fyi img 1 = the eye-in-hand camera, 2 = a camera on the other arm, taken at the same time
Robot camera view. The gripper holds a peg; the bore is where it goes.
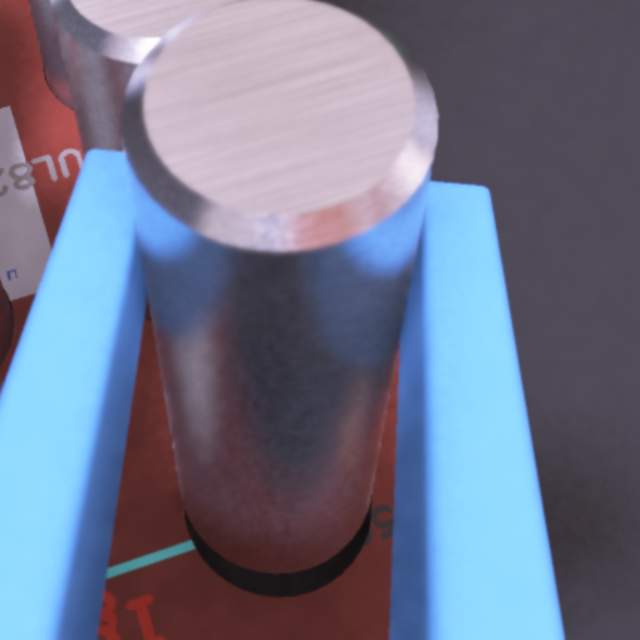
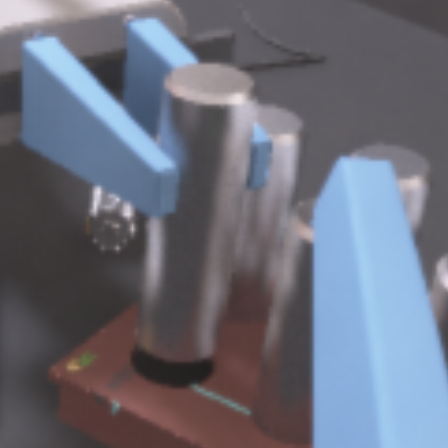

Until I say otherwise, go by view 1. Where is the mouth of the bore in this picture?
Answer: (277, 499)
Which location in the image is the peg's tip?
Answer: (275, 480)
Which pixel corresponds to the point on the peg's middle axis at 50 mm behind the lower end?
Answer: (276, 306)
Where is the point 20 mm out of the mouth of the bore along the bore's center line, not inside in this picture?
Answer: (278, 445)
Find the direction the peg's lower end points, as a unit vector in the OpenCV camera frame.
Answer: [0.05, 0.60, 0.80]
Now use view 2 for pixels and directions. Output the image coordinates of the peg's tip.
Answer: (177, 341)
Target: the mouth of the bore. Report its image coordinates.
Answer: (173, 360)
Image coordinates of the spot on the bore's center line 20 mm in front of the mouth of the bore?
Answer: (181, 307)
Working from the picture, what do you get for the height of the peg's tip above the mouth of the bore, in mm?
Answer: 7.5 mm
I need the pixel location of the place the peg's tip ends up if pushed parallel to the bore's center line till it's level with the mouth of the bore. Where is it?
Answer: (174, 360)
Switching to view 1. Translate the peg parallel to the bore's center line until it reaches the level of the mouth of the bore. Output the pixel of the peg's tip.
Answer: (275, 499)
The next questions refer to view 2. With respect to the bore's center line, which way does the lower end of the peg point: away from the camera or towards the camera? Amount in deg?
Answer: 0°
